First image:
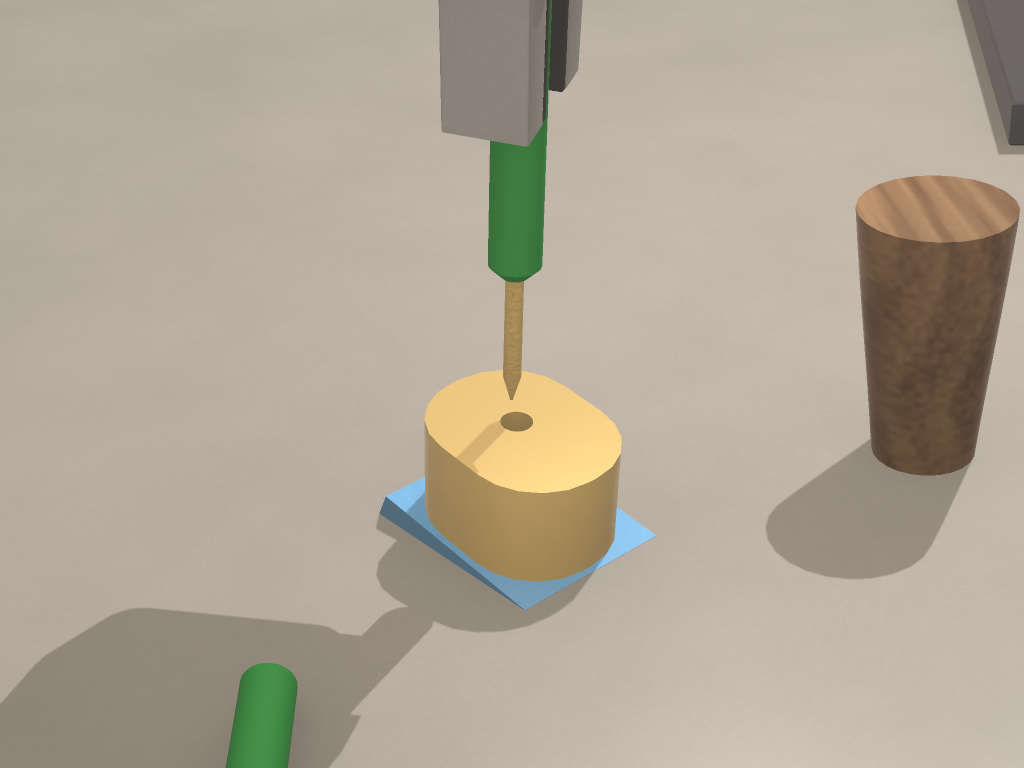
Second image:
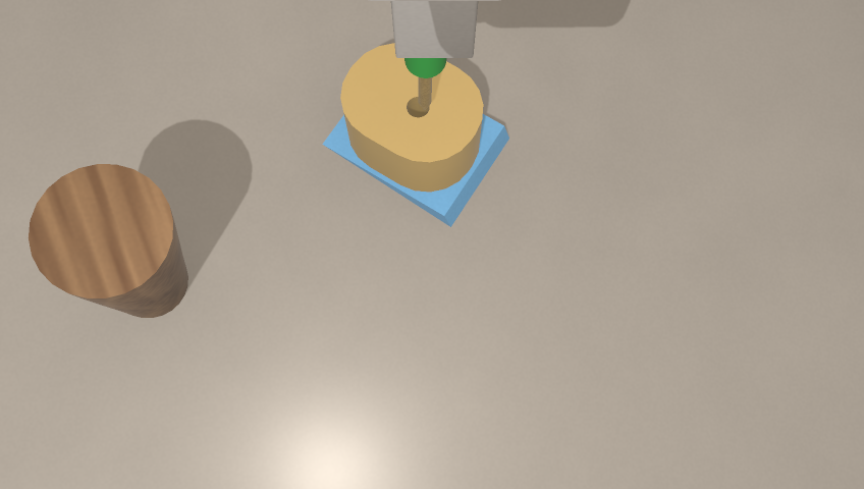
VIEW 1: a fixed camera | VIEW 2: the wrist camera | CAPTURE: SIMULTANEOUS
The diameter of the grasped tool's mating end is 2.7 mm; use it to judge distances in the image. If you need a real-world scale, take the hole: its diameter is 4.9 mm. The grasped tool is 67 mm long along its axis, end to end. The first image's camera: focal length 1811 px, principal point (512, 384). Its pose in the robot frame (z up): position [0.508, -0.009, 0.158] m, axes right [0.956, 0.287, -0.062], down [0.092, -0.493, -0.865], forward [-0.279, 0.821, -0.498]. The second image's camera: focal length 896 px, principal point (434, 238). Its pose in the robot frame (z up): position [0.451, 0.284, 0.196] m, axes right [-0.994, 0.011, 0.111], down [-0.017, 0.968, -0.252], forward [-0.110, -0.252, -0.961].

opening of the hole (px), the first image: (516, 421)
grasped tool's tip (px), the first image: (511, 399)
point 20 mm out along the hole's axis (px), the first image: (520, 309)
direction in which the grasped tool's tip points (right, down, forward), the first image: [-0.02, 0.85, 0.53]
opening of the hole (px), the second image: (418, 107)
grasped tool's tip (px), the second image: (424, 109)
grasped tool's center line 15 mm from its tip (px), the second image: (425, 77)
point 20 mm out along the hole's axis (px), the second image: (416, 58)
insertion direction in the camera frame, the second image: [0.00, 0.32, 0.95]
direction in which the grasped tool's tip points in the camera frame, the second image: [-0.02, 0.27, 0.96]
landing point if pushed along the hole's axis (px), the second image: (424, 114)
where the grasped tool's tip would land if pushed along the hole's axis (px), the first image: (511, 413)
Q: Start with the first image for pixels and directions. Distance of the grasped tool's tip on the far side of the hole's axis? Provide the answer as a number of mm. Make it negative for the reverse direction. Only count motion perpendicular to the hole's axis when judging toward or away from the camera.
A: 2
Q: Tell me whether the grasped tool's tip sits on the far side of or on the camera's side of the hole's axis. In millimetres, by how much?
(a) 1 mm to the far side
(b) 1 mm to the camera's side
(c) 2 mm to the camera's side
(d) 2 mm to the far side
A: d
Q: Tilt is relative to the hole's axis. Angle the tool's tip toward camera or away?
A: away
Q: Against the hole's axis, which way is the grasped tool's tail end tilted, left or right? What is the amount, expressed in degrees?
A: 0°
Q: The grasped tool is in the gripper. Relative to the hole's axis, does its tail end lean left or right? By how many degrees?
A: 0°
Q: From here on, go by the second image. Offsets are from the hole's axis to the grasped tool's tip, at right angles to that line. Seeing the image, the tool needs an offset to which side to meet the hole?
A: The left
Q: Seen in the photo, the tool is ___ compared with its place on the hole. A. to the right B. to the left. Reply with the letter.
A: A
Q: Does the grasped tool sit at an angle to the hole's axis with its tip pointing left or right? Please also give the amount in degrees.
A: 1° left
